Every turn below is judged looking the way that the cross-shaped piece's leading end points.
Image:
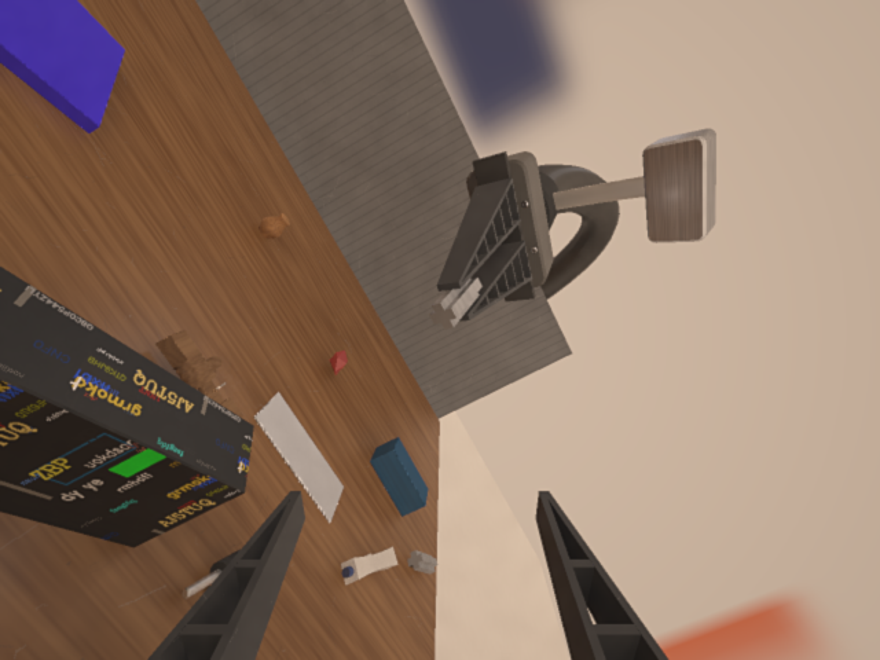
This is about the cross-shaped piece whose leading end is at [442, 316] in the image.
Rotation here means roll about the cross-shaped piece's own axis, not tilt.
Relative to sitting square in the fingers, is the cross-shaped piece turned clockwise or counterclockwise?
Clockwise

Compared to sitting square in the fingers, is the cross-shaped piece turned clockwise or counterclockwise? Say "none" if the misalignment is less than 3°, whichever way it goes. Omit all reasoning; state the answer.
Clockwise

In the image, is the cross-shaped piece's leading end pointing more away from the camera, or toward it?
Toward
